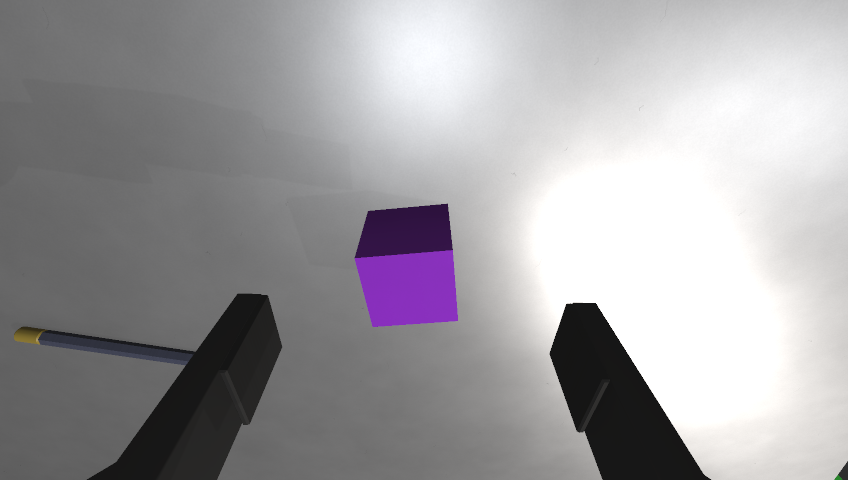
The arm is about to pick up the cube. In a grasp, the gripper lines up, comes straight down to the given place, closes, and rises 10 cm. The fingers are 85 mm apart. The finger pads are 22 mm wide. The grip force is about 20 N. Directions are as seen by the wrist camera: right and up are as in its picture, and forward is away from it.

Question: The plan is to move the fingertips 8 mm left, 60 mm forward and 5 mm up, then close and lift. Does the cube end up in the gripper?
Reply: Yes
